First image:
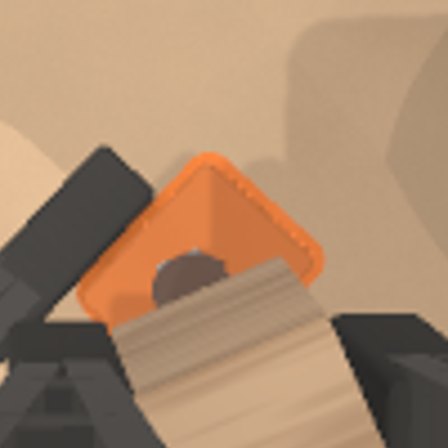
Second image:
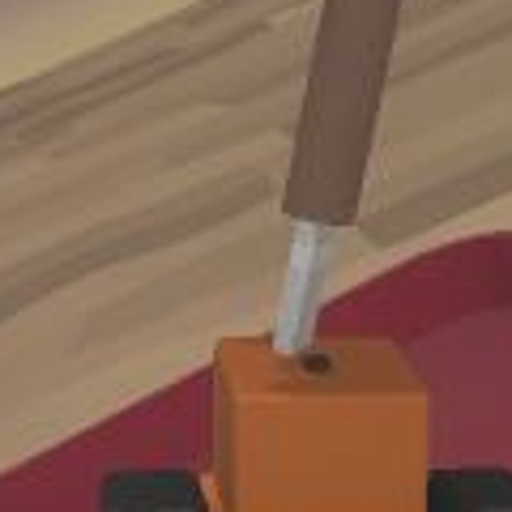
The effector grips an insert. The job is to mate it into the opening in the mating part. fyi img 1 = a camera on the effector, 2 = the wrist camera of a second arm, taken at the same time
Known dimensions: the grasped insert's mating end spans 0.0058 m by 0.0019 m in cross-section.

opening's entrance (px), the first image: (196, 280)
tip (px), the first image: (180, 265)
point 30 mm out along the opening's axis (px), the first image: (187, 290)
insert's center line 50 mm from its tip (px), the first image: (233, 376)
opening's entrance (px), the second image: (317, 364)
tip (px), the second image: (290, 346)
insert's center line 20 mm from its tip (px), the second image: (343, 94)
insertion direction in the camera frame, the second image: [0.00, 0.97, 0.23]
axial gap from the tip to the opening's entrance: 1 mm
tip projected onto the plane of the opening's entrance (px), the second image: (289, 364)
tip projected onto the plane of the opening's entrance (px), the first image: (180, 264)
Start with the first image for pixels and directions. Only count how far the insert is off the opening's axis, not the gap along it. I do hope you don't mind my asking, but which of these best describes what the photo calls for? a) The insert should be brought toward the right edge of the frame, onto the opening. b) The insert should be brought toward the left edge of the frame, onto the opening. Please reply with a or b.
a
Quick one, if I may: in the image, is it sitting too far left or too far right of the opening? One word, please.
left
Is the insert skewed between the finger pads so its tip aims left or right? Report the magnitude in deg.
right, 2.1°
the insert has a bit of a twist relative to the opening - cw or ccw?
cw
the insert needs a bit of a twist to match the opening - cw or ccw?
ccw
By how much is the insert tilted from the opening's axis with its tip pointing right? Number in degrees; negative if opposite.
-6.3
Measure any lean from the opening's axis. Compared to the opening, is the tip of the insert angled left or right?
Left.
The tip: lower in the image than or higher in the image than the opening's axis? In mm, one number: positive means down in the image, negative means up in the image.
-1
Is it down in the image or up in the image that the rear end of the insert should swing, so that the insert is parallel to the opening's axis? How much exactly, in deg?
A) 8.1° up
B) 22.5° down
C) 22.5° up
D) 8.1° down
A
